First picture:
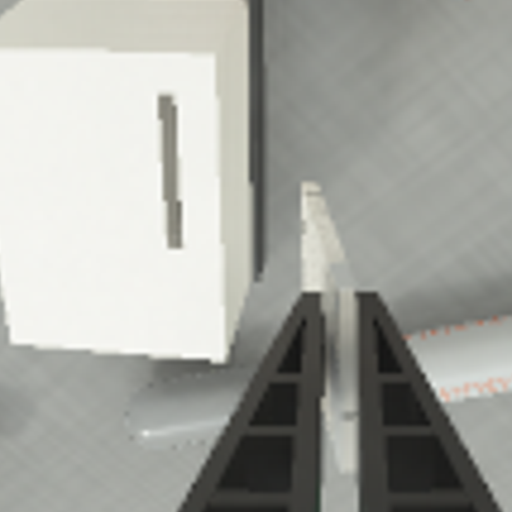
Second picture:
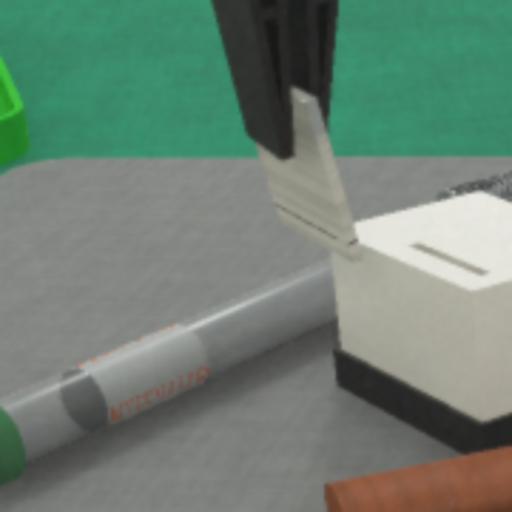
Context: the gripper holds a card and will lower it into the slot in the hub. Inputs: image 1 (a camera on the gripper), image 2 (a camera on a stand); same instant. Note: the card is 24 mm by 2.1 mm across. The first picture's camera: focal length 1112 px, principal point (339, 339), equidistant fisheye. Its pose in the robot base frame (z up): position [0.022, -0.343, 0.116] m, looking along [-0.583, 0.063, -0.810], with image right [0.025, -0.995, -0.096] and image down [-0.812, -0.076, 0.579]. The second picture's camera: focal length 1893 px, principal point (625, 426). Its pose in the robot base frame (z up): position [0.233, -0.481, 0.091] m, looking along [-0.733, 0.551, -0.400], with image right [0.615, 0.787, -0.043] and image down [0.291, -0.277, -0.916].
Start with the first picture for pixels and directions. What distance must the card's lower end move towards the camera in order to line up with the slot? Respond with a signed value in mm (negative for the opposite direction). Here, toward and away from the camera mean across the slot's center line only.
2.7

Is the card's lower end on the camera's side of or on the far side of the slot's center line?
far side

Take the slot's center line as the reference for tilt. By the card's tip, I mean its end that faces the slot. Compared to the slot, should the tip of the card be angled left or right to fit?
Right.

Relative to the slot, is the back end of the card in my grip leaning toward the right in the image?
Yes

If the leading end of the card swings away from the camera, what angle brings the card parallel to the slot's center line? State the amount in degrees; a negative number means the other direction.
-11

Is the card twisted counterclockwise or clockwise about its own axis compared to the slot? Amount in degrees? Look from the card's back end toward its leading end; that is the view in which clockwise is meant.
counterclockwise, 2 degrees
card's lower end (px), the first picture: (310, 263)
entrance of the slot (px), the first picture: (170, 173)
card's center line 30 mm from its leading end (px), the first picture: (345, 376)
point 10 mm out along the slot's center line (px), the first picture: (153, 207)
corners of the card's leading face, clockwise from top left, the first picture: (300, 181), (315, 180), (320, 339), (305, 341)
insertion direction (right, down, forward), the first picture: [0.10, -0.58, 0.81]
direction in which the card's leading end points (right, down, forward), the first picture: [-0.16, -0.48, 0.86]
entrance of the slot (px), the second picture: (448, 258)
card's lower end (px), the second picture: (321, 240)
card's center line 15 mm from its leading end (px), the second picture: (298, 168)
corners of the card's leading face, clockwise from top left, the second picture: (280, 222), (289, 217), (363, 259), (354, 264)
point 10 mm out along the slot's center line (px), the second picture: (444, 205)
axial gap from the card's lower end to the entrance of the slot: 6.0 mm
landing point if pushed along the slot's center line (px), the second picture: (324, 272)
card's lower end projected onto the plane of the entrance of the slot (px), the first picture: (315, 241)

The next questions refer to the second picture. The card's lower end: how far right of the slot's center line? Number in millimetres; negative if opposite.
-22.3

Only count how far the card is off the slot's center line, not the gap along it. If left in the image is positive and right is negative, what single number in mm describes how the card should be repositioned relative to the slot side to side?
-22.3 mm
